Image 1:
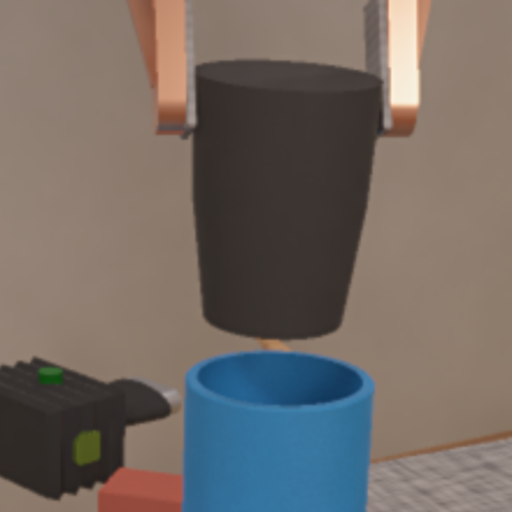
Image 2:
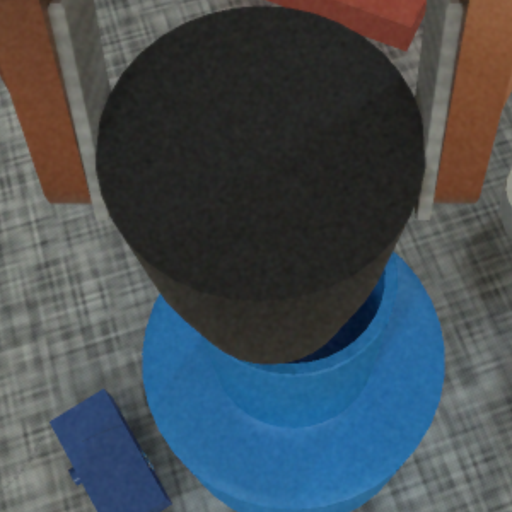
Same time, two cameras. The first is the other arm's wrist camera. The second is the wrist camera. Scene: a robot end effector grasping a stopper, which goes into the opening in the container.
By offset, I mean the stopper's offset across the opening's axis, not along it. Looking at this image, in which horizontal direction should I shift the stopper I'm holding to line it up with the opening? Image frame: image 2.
To the right.

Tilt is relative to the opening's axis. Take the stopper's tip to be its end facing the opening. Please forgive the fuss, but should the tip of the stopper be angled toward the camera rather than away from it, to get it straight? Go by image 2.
Yes

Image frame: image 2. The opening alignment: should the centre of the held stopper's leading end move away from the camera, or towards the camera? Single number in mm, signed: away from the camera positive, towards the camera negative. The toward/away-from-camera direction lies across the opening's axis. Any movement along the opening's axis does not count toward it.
6.6

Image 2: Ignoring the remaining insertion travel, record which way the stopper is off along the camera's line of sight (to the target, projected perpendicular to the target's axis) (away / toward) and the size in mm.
Toward, 6.6 mm
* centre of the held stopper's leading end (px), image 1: (272, 317)
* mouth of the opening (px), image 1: (280, 378)
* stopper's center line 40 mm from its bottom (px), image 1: (286, 97)
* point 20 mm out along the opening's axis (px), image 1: (284, 275)
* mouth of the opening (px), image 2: (292, 272)
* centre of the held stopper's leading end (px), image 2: (269, 281)
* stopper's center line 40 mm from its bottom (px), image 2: (262, 160)
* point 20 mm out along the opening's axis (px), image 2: (291, 223)
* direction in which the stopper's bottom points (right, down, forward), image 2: [-0.01, 0.35, 0.94]
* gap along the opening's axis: 14.0 mm
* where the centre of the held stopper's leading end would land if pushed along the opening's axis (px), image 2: (272, 310)
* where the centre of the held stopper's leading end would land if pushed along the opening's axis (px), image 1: (269, 390)
